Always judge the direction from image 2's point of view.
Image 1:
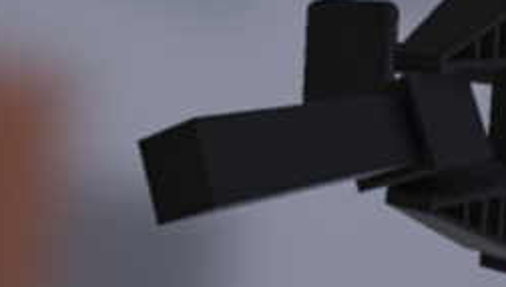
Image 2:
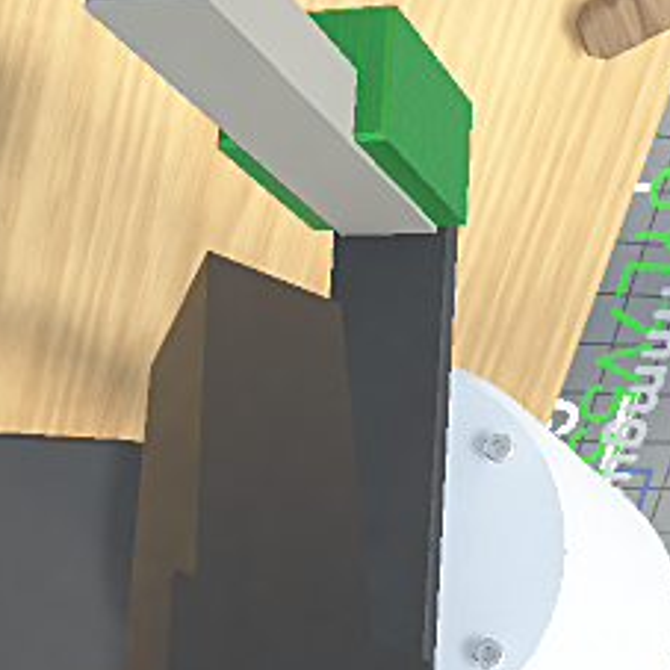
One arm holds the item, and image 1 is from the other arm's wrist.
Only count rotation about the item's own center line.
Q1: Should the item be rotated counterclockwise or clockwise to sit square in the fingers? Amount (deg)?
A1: 24° counterclockwise
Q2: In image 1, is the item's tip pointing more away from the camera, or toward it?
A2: Toward
